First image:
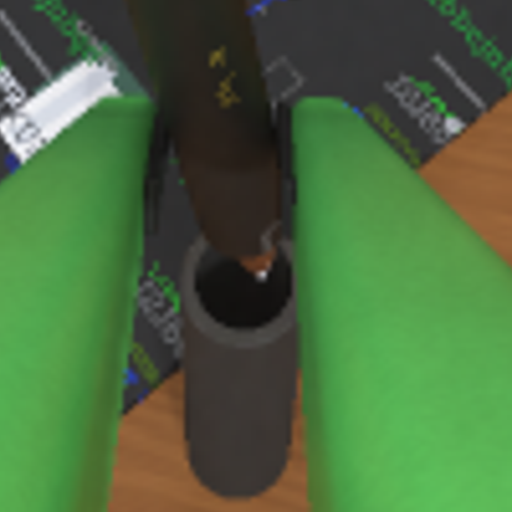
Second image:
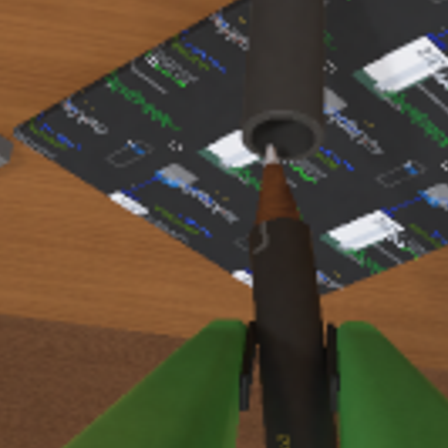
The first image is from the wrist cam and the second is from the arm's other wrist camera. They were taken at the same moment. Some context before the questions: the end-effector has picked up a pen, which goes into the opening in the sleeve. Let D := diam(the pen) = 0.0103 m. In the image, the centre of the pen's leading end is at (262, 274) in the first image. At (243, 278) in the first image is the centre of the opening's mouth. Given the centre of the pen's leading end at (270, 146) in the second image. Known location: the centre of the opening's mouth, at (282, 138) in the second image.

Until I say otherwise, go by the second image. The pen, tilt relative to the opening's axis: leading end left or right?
Left

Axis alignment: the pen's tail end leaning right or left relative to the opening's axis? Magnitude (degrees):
7.1 deg right

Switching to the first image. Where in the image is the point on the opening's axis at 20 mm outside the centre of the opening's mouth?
(246, 208)

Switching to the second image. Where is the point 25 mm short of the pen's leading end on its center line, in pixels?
(283, 272)

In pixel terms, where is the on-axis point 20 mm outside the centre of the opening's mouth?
(278, 236)

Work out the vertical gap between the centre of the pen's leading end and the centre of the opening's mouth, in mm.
1.9

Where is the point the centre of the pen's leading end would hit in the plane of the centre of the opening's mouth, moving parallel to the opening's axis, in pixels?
(270, 137)

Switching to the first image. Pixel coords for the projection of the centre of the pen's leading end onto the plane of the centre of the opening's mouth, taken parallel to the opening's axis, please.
(261, 280)
